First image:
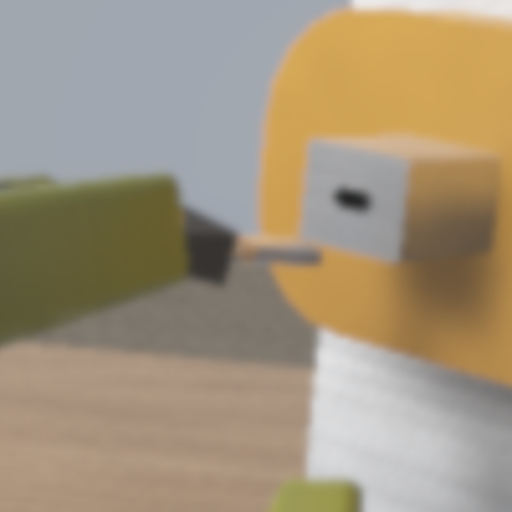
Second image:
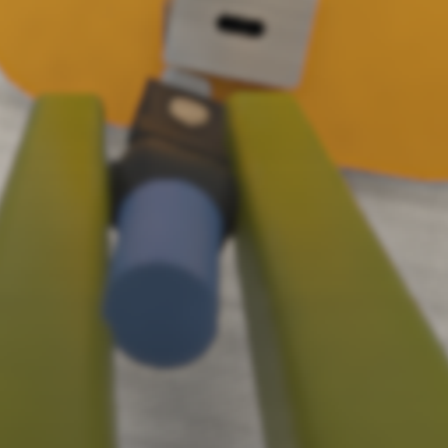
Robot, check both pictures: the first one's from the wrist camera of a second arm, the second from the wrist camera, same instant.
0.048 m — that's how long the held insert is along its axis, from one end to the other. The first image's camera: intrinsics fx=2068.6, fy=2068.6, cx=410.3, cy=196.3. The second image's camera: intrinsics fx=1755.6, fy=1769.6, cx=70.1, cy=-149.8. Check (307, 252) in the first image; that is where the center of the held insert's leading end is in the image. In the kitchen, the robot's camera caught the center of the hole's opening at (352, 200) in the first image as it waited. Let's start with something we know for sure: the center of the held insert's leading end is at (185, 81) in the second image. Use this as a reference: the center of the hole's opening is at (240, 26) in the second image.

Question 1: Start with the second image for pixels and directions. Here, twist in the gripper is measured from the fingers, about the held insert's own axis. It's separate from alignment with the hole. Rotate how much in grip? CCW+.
+19°
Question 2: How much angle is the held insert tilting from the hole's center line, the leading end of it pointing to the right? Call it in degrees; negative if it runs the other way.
2
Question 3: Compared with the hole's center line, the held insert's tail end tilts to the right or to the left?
Left
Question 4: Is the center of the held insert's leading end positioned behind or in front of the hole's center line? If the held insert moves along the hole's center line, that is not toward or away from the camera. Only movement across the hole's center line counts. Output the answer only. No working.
Behind
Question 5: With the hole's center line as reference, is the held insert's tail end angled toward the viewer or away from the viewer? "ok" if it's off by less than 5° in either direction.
Toward
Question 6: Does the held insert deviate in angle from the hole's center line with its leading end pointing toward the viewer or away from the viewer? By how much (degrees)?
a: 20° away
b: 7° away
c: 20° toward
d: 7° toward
b
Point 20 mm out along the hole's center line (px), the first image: (170, 212)
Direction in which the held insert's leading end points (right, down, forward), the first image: [0.68, 0.07, 0.73]
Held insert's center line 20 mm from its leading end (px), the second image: (177, 155)
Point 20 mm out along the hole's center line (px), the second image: (256, 124)
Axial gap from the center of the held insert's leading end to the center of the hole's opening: 1.0 mm
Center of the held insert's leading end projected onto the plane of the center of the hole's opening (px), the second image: (185, 76)
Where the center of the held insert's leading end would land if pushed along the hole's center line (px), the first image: (316, 252)
